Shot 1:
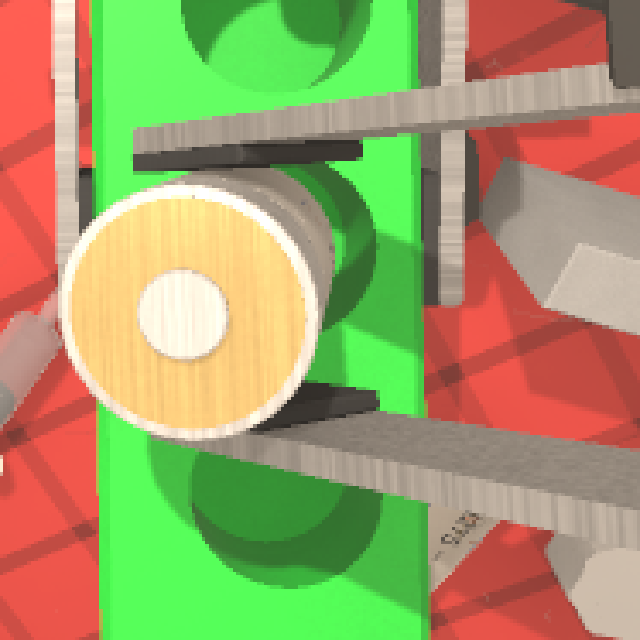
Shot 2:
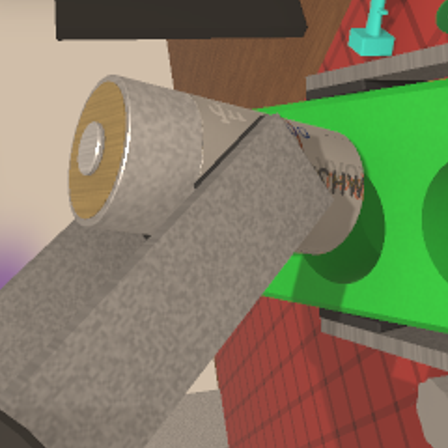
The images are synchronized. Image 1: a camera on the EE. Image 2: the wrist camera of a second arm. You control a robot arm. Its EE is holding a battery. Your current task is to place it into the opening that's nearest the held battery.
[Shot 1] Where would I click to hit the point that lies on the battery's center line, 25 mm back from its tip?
(215,278)
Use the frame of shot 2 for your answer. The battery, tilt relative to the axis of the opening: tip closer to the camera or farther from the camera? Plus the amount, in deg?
2.9° closer
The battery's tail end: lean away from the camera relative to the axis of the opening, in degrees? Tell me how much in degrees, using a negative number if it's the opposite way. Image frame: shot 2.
2.9
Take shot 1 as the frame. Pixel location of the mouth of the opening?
(280,246)
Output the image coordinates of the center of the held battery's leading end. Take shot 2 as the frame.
(320,191)
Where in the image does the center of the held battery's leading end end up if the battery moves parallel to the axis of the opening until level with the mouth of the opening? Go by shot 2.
(330,190)
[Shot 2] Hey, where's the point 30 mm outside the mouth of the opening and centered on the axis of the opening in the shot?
(219,237)
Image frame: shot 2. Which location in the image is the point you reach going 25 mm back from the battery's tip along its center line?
(219,172)
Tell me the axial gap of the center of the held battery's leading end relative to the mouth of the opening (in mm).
2.9
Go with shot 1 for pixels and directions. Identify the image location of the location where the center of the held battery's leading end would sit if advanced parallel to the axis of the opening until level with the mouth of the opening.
(235,252)
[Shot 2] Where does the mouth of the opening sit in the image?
(335,220)
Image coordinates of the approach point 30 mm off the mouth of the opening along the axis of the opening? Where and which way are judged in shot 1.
(319,256)
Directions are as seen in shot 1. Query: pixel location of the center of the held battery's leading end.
(237,253)
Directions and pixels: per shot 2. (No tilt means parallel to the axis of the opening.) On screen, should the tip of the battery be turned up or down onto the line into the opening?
up
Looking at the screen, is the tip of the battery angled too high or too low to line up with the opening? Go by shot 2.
Too low
